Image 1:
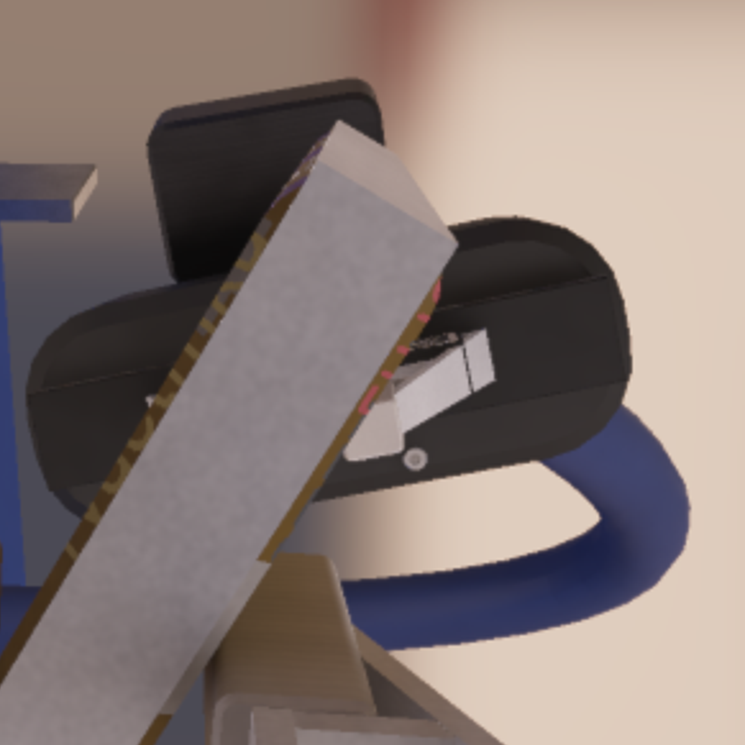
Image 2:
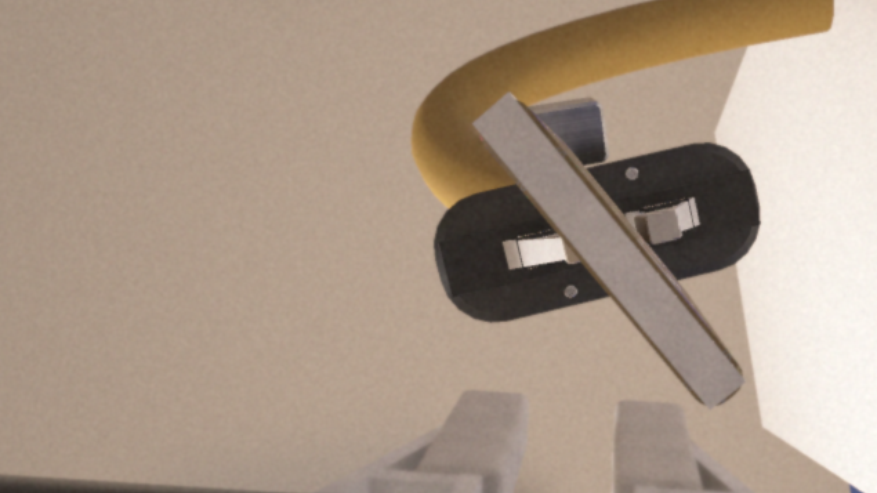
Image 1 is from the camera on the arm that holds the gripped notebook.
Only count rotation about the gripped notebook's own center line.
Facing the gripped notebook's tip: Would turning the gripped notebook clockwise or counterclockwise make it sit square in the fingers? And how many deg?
27° clockwise
